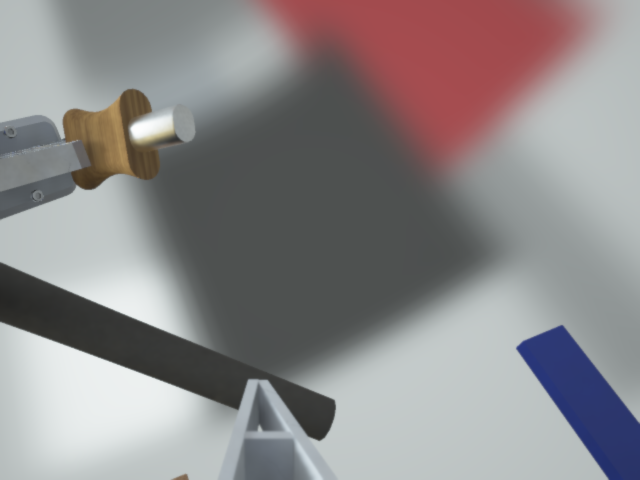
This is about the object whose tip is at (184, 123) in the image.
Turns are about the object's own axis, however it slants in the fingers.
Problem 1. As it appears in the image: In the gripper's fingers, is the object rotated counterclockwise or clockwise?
clockwise
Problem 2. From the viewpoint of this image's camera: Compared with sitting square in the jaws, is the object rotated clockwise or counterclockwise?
clockwise
